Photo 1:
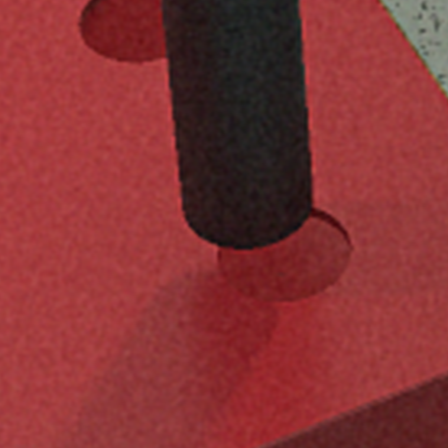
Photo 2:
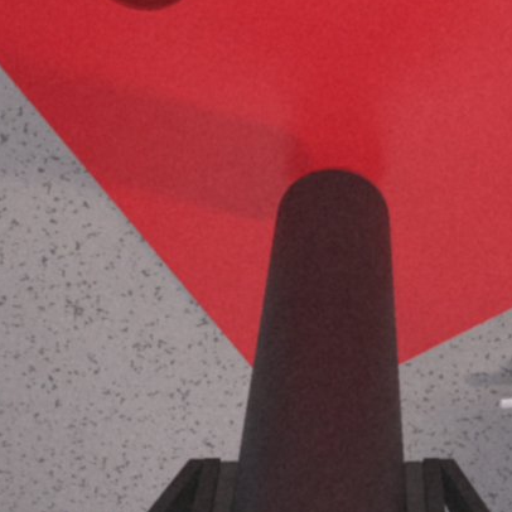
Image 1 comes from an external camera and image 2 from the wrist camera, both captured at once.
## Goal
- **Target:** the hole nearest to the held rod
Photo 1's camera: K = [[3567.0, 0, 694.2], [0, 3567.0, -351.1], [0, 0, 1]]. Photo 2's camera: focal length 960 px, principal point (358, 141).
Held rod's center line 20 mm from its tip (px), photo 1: (237, 85)
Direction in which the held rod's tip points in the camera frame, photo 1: [-0.01, 0.80, 0.60]
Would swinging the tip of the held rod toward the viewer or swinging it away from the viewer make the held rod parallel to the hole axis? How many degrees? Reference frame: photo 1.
0°
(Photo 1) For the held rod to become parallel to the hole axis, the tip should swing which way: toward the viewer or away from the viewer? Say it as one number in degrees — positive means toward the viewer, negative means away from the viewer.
0
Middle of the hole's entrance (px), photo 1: (284, 252)
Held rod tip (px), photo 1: (248, 201)
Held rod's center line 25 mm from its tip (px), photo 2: (328, 321)
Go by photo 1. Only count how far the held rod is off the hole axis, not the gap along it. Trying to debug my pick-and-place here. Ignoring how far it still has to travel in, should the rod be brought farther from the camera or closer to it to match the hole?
Closer
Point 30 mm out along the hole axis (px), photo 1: (270, 79)
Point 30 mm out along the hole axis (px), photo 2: (328, 331)
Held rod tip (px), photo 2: (333, 219)
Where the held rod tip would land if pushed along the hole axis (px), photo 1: (252, 250)
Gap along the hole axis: 9 mm
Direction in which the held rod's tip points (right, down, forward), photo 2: [0.00, -0.42, 0.91]
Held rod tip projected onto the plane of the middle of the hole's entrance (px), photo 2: (334, 191)
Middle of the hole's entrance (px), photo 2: (334, 214)
